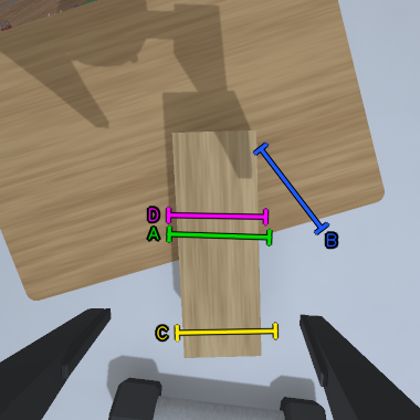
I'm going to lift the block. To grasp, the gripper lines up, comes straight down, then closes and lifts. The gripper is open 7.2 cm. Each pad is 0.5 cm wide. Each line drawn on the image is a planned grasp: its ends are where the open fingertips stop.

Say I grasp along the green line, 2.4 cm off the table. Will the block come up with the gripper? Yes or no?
Yes
